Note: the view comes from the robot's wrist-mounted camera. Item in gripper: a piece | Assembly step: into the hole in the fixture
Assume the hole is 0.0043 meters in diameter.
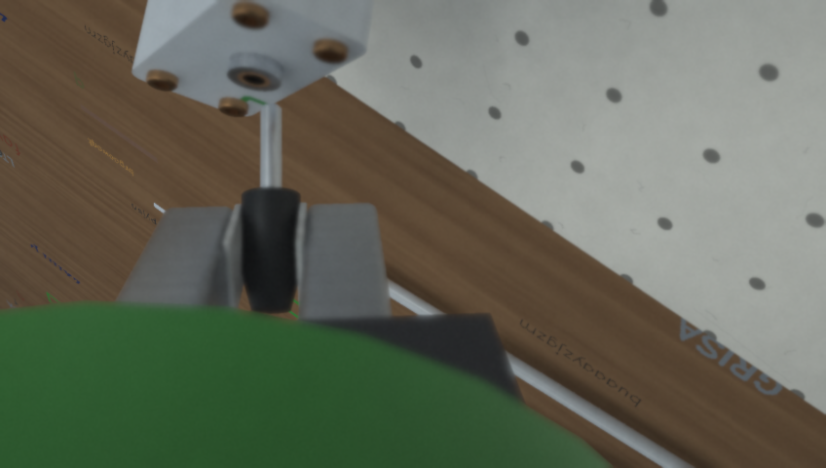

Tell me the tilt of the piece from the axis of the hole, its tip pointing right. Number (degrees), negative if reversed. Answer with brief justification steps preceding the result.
Tip at (271, 106)
30 mm back along its center line: (271, 257)
If it were straight, that would be at (244, 255)
The difference has a component of 26.7 px right
At about 5.5 px/mm, that's 26.7 / 5.5 = 4.9 mm
Its back end leans asin(4.9 / 30) = 9° that way, so its tip points left
Final answer: -9
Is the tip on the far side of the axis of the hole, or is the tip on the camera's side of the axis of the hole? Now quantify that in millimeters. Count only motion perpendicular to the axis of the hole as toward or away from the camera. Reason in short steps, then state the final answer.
Tip at (271, 106), hole at (254, 79)
Gap along the axis ≈ 2.3 mm
Pushed straight in, it lands at (273, 95)
Its miss has a component of 11.9 px away from the camera
Scale that way ≈ 2.1 px/mm
Offset = 11.9 / 2.1 = 5.7 mm
Final answer: 5.7 mm to the far side
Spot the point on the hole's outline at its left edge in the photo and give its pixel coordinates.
(242, 77)
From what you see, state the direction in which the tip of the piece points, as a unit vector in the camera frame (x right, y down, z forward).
[-0.04, -0.97, 0.25]
